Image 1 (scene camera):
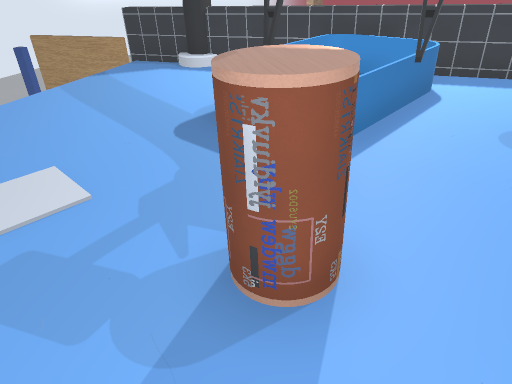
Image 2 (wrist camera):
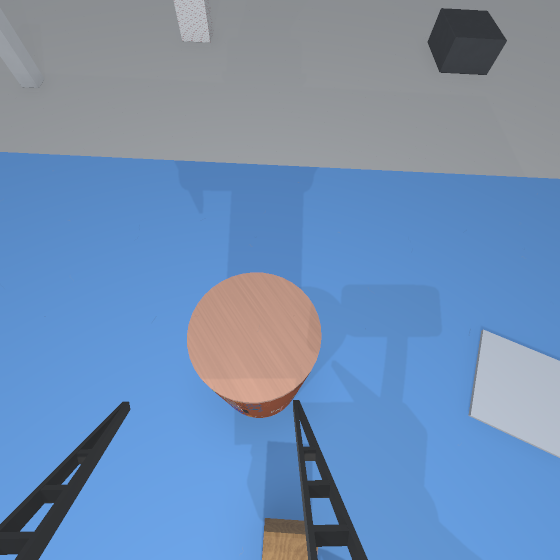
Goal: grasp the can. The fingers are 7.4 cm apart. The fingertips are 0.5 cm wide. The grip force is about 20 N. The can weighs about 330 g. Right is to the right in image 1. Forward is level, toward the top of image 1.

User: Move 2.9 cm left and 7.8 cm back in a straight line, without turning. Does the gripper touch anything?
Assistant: Yes
